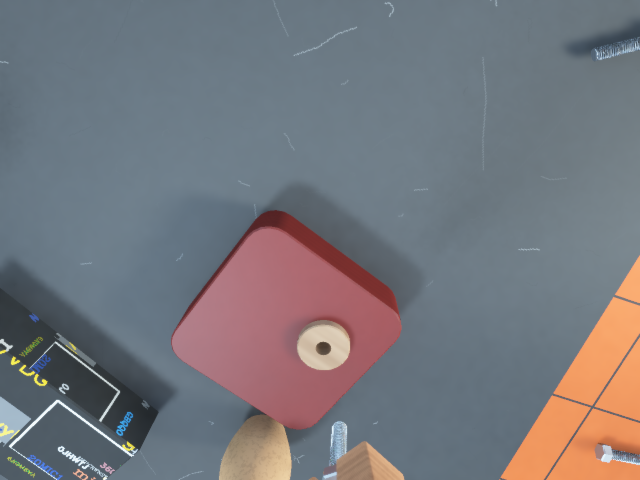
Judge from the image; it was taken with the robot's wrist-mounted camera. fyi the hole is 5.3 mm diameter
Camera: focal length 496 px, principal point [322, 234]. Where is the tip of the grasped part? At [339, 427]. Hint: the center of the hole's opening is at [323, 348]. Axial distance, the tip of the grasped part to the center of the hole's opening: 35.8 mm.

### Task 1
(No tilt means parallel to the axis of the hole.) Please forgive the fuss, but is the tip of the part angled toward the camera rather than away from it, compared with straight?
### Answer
No
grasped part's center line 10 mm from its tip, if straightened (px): [339, 456]
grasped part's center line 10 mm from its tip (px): [338, 449]
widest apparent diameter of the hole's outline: 16 px
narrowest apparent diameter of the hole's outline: 13 px
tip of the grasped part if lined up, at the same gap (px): [319, 423]
